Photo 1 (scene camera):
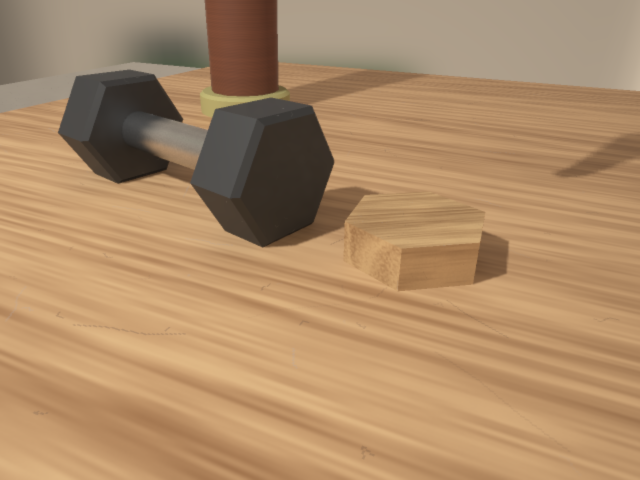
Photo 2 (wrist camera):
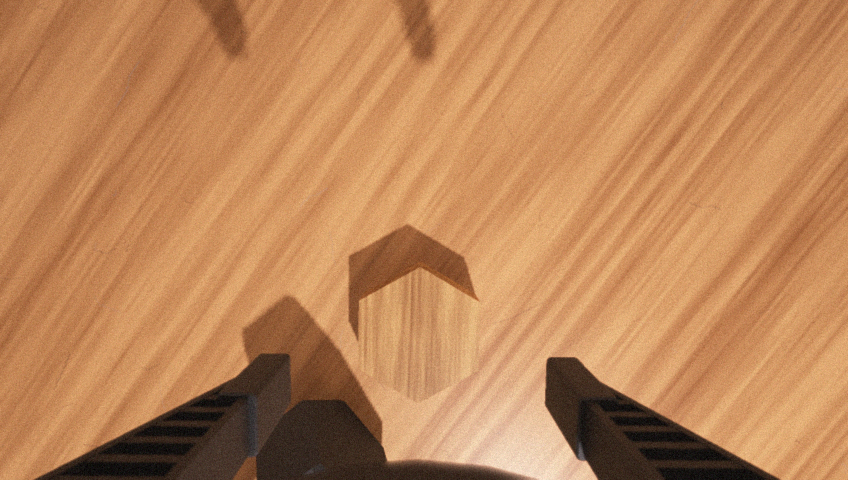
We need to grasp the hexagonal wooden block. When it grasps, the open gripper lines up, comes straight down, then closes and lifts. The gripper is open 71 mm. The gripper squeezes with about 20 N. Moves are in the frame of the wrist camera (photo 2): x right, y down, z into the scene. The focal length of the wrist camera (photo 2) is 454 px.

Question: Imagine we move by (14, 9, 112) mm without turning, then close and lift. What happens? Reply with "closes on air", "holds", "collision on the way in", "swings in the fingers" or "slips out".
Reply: collision on the way in

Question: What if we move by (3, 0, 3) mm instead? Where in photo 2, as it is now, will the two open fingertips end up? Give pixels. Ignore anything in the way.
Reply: (304, 375) and (552, 378)

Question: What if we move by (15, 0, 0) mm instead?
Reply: (344, 379) and (598, 382)

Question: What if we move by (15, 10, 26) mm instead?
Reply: (357, 384) and (568, 387)

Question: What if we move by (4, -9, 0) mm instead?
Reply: (304, 347) and (558, 350)

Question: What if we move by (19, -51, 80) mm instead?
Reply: (384, 213) and (539, 215)

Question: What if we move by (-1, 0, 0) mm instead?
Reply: (287, 380) and (541, 383)

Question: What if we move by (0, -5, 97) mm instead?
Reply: (348, 308) and (492, 310)

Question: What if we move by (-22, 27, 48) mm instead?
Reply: (269, 411) and (454, 413)
